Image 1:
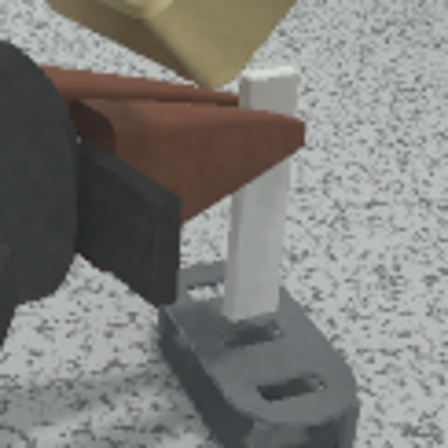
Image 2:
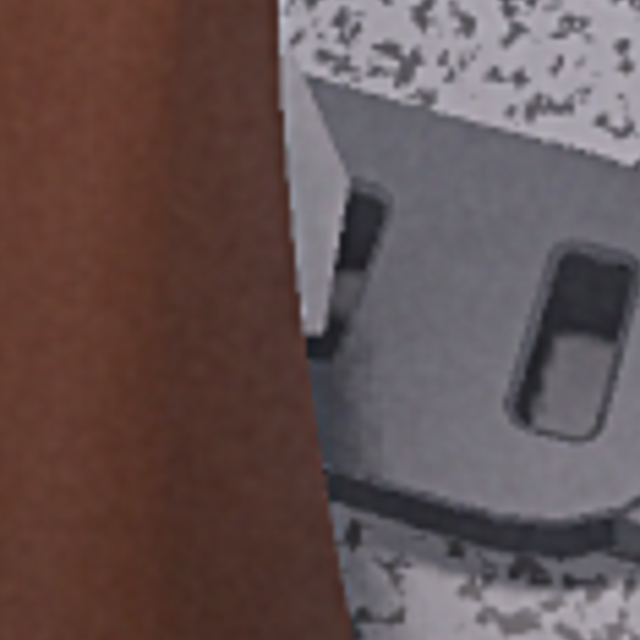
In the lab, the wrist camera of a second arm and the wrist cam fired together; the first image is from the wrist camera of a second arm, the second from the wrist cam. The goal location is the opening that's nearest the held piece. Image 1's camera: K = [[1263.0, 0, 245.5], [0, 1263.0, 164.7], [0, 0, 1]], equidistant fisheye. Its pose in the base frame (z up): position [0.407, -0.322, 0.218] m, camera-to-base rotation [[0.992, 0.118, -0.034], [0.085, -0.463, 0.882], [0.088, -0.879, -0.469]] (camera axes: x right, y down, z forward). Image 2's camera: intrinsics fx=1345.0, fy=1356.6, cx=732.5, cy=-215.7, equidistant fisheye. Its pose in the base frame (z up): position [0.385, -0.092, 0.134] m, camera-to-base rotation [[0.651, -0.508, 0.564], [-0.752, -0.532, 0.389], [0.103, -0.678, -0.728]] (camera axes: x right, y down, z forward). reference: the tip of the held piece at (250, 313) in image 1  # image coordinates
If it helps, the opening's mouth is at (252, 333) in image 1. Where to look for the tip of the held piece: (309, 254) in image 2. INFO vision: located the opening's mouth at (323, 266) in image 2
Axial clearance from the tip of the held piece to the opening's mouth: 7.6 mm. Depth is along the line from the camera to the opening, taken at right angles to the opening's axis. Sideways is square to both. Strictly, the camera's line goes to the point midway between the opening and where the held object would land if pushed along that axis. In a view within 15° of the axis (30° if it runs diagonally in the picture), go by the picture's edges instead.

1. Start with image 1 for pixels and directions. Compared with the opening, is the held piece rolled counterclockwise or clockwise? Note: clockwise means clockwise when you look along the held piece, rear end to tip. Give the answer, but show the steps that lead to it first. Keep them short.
Across its tip, its midline runs from (228, 319) to (270, 307)
Matched to the opening, that would run from (226, 317) to (273, 309)
So it's rolled about 11° counterclockwise
Answer: counterclockwise
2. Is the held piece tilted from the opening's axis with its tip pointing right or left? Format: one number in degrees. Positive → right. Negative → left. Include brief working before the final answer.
Tip at (250, 313)
50 mm back along its center line: (264, 137)
If it were straight, that would be at (268, 147)
The difference has a component of 4.3 px left
At about 4.02 px/mm, that's 4.3 / 4.02 = 1.1 mm
Its rear end leans asin(1.1 / 50) = 1° that way, so its tip points right
Answer: 1
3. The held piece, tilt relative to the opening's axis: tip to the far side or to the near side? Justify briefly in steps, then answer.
If it were straight, the held piece would be seen about 55° from end-on
It's seen about 62° from end-on
Its rear end leans 62 - 55 = 7° to the far side, so its tip points to the near side
Answer: near side
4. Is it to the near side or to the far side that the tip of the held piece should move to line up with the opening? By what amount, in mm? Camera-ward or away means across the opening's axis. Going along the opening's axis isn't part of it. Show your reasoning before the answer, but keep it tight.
Image 1: tip at (250, 313), opening at (252, 333)
Image 2: tip at (309, 254), opening at (323, 266)
Let g be the gap along the axis, d the offset away from image 1's camera, and s the offset to the right in image 1
s ≈ -1.3 mm
In image 1 it looks 5.3 mm out along the axis: 0.81 g + 0.58 d = 5.3
In image 2 it looks 1.4 mm out along the axis: 0.41 g + 0.85 d + 0.32 s = 1.4
Solving: g = 7.7 mm, d = -1.6 mm
Answer: far side, 1.6 mm
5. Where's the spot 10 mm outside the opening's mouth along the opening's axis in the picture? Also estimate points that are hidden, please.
(256, 303)
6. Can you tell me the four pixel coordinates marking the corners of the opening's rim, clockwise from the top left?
(218, 332), (275, 321), (286, 335), (229, 347)
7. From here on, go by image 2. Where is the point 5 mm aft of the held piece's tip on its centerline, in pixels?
(294, 227)
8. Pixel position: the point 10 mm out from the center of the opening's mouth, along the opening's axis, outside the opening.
(305, 221)
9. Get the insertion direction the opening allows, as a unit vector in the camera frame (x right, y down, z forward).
[-0.10, 0.68, 0.73]
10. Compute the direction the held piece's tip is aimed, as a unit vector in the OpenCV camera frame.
[0.00, 0.72, 0.69]
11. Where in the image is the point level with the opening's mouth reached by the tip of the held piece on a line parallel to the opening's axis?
(323, 287)
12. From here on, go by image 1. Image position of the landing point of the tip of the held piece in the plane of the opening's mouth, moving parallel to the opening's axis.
(247, 336)
